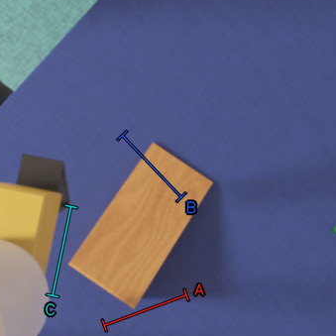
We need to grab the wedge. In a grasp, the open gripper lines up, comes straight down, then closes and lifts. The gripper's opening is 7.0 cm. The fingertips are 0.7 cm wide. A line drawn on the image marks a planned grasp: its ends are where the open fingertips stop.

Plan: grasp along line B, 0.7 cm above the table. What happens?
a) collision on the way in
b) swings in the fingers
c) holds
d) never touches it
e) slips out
a
